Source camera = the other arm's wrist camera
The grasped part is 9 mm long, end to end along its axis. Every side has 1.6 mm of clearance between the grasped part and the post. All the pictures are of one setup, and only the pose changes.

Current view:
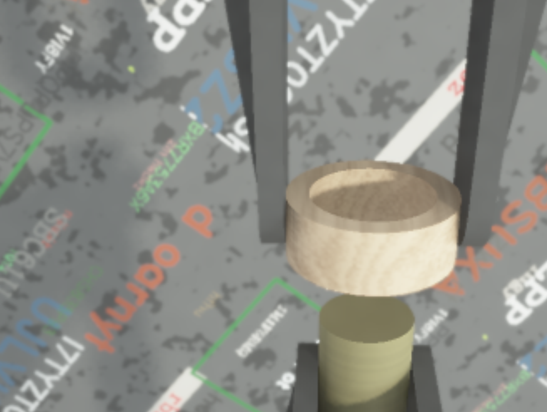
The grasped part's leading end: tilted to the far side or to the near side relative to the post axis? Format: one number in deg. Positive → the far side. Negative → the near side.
0
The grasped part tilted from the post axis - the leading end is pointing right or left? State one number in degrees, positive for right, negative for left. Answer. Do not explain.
0
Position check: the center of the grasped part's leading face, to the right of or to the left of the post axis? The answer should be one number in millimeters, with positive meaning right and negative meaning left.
0.0
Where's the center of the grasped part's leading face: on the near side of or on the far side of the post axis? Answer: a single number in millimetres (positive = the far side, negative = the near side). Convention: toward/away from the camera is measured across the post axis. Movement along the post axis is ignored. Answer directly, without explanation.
0.0
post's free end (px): [366, 316]
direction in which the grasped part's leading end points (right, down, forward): [0.00, 0.85, 0.53]

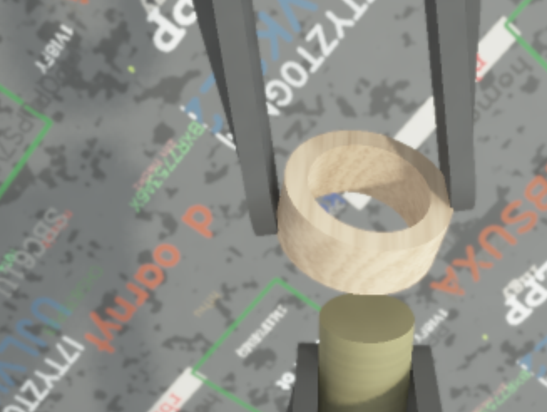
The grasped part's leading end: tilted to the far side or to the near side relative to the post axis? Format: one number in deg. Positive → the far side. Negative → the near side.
18
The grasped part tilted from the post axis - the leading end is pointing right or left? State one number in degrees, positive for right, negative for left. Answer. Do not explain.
-11
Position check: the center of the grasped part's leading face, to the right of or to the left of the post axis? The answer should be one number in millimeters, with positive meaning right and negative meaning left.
-2.3
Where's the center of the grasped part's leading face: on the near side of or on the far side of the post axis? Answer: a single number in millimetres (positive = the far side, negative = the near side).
5.1
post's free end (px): [366, 316]
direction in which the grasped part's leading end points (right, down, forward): [-0.17, 0.62, 0.77]

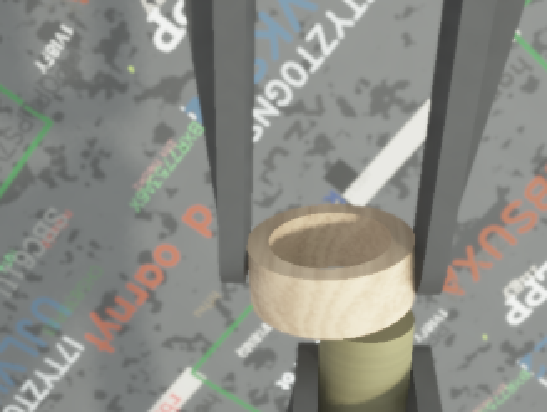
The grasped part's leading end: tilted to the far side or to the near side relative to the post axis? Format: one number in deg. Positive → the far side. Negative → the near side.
0
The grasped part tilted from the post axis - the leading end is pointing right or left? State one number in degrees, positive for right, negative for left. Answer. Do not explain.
3
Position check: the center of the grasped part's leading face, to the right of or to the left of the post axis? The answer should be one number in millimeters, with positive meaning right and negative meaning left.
-5.3
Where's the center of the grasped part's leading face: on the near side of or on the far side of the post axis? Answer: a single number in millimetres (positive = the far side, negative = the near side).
0.2
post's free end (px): [366, 316]
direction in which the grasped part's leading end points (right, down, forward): [0.05, 0.85, 0.52]

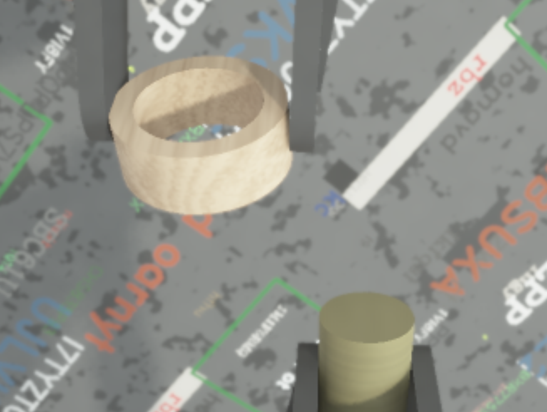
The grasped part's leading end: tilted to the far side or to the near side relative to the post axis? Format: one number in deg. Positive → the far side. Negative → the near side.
15
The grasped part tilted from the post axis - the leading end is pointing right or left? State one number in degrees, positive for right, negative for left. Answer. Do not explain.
3
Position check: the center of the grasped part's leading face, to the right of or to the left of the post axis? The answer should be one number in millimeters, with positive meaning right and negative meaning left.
-23.3
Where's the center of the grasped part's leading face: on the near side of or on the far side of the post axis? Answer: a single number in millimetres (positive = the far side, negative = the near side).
6.6
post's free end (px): [366, 316]
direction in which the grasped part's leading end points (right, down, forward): [0.05, 0.68, 0.73]

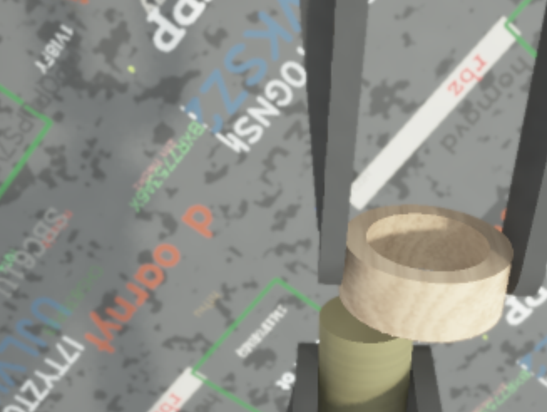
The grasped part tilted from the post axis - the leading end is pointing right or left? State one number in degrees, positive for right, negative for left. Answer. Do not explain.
-3
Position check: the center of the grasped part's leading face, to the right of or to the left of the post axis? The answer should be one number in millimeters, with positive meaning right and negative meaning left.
7.7
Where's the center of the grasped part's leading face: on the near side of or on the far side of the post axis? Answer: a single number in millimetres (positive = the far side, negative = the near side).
1.3
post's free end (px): [366, 316]
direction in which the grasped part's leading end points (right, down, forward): [-0.05, 0.84, 0.53]

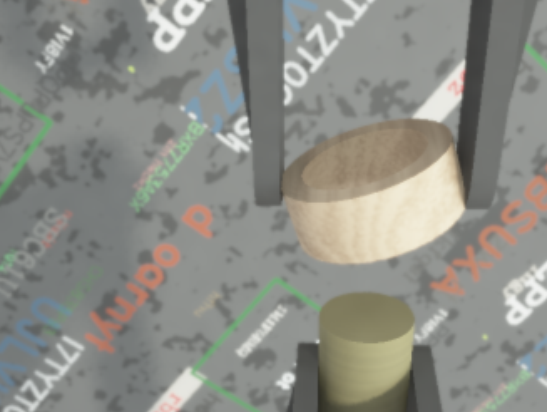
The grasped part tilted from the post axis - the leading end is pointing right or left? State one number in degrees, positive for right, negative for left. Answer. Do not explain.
18
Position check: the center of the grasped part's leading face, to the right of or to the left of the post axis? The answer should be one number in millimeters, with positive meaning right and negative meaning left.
1.4
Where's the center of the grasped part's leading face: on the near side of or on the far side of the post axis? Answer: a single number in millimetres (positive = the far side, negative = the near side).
0.8
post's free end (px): [366, 316]
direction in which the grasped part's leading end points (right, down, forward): [0.30, 0.81, 0.50]

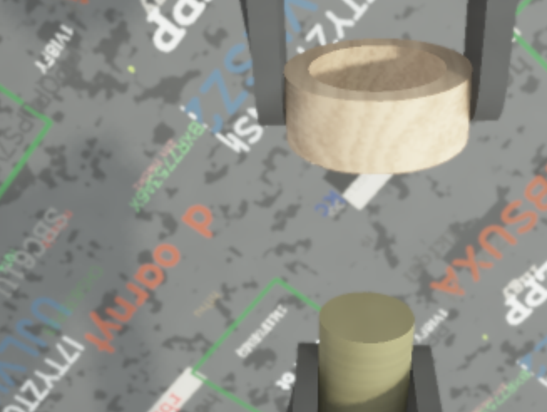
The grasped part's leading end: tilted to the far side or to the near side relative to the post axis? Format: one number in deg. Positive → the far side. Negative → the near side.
3
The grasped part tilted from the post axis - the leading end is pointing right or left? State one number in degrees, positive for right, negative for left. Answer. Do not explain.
2
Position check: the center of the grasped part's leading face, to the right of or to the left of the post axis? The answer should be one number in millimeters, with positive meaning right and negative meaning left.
0.0
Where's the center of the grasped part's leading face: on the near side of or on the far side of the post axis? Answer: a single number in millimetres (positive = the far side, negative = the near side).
2.0
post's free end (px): [366, 316]
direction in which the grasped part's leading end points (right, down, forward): [0.04, 0.82, 0.57]

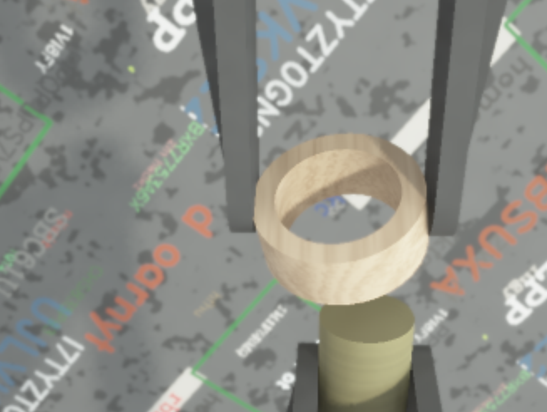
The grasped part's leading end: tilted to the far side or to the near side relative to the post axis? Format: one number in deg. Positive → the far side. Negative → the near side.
23
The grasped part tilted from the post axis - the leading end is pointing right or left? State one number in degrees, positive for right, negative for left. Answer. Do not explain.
7
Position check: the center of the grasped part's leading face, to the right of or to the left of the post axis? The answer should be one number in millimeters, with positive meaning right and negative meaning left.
-3.7
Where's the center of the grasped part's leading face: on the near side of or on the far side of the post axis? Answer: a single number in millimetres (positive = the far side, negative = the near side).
3.0
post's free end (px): [366, 316]
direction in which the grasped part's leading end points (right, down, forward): [0.15, 0.58, 0.80]
